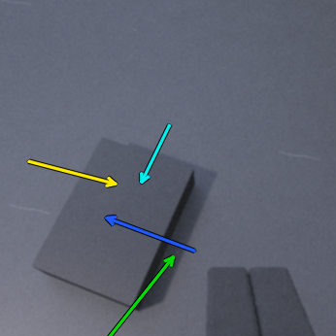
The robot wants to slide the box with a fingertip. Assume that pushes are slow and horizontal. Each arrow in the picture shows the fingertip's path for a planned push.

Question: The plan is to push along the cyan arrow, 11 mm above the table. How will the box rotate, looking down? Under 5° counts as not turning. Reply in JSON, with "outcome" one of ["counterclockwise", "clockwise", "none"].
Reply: {"outcome": "none"}
